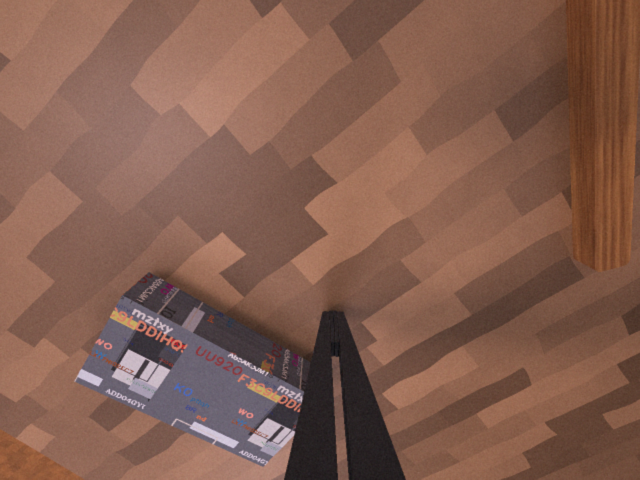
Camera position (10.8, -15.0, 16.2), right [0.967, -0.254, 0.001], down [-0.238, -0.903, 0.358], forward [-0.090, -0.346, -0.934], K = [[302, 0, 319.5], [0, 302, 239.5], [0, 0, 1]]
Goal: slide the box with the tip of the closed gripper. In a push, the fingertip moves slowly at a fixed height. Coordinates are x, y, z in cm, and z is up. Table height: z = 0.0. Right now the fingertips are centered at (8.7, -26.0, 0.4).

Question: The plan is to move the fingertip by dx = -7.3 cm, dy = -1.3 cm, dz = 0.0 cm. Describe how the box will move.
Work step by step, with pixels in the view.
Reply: The push goes from (332, 316) to (229, 356).
In the view, it goes mostly left.
The center of mass is at (209, 375). Projected to the push's height, it's at (214, 364).
The push's line passes through the center of mass.
Pushing left, through the center of mass, slides it with almost no turn.
Answer: It slides along with almost no turn.
